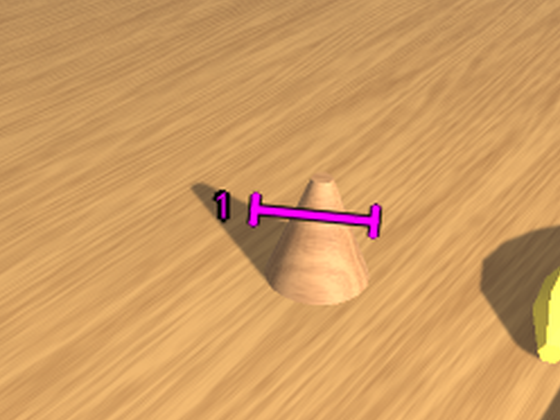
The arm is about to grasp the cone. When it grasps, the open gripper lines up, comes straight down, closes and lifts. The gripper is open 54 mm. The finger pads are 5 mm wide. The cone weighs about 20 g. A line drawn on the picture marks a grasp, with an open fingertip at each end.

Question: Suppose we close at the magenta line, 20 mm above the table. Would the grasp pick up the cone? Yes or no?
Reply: No
